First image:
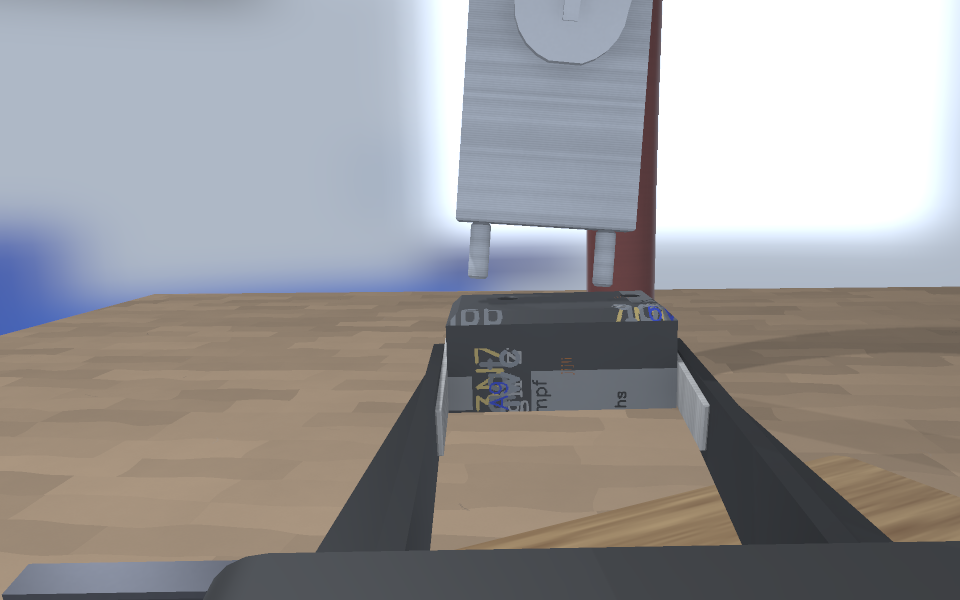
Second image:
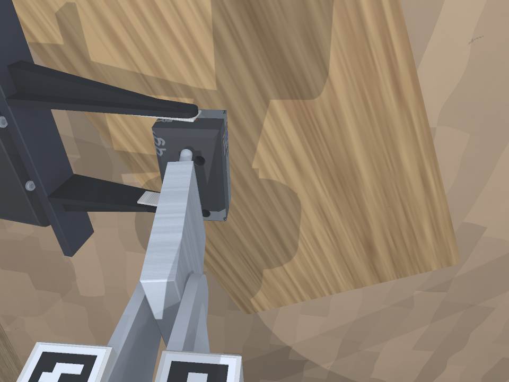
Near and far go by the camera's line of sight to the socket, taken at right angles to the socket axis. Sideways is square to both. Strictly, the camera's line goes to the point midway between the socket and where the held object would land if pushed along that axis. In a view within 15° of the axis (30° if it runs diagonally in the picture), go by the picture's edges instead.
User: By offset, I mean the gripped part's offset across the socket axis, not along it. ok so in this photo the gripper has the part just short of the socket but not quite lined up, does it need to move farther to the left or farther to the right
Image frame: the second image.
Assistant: farther to the right
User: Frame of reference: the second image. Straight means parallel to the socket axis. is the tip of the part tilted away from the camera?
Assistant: no
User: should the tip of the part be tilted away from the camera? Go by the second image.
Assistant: yes
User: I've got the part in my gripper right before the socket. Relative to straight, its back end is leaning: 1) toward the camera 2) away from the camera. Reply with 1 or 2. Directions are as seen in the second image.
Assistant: 2
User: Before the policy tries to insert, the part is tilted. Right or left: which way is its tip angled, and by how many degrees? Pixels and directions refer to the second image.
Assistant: Left, 7 degrees
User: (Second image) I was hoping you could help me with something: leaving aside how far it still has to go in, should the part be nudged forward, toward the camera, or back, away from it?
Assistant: back
